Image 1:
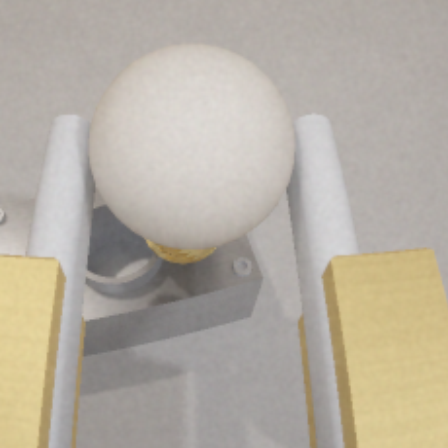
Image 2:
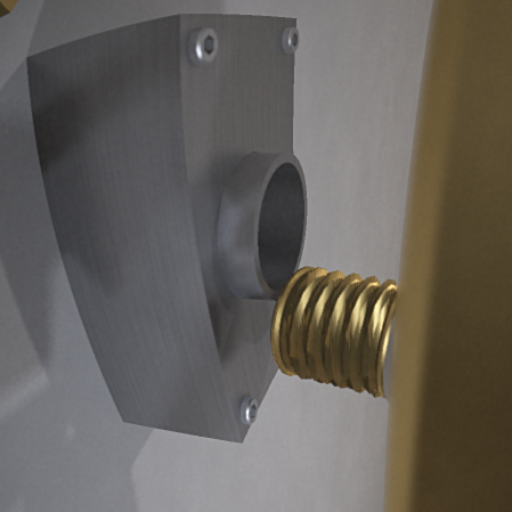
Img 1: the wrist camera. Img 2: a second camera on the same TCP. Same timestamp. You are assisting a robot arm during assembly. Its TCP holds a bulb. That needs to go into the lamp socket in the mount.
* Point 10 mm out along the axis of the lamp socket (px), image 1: [110, 223]
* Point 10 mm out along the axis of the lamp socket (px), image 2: [328, 229]
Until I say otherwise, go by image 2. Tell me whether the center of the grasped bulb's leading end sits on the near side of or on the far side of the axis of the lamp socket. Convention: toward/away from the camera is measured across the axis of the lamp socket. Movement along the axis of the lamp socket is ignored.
Far side
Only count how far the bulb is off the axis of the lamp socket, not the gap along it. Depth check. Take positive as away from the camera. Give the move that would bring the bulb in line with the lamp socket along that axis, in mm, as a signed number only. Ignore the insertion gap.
-8.8
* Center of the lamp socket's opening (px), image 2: [283, 226]
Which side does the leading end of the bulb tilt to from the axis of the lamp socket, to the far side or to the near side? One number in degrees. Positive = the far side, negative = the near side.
10
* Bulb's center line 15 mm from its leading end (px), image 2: [356, 332]
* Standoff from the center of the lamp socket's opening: 2.4 mm
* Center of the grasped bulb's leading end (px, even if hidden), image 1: [182, 226]
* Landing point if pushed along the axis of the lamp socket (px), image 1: [182, 230]
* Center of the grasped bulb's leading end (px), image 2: [297, 320]
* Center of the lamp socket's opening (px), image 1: [113, 239]
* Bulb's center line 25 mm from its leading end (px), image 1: [185, 197]
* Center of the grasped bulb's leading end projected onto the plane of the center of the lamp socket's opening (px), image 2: [287, 319]
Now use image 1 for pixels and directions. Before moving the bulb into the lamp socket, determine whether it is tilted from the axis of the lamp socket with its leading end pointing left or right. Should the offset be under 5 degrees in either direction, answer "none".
none
